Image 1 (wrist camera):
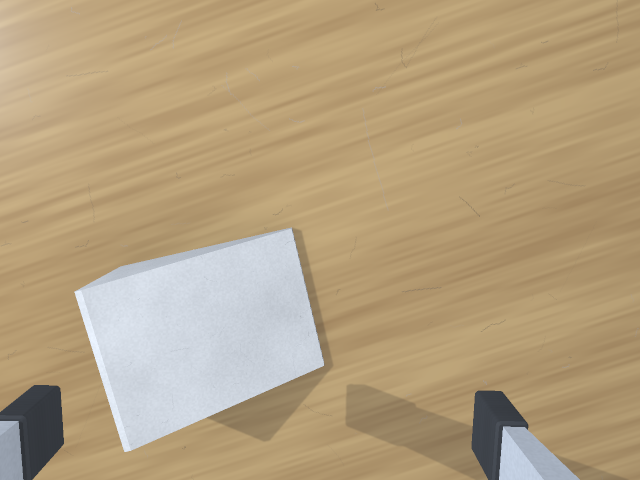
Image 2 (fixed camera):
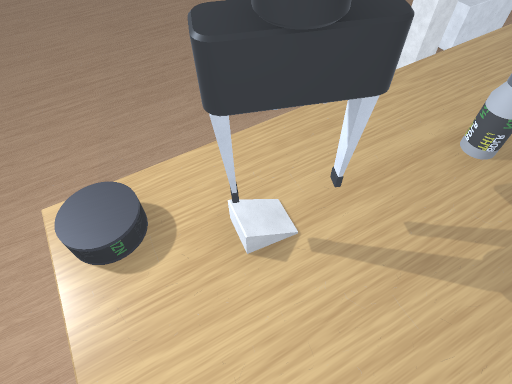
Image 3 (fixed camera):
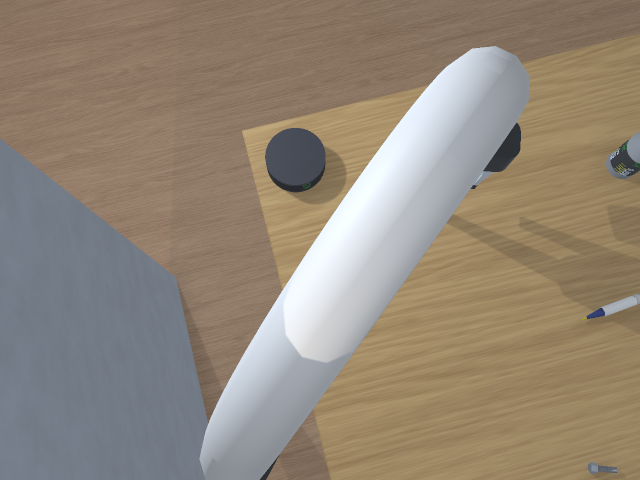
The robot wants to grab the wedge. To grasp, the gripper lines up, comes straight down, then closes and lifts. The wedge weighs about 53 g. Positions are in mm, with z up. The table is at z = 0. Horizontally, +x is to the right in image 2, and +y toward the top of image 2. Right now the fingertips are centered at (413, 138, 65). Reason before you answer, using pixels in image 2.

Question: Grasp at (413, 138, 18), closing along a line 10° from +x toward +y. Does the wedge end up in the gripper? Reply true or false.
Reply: Open fingertips: (241, 222) and (325, 209)
Their height above the table: 18 mm
Way in: a finger hits the wedge at (233, 210).
Answer: false
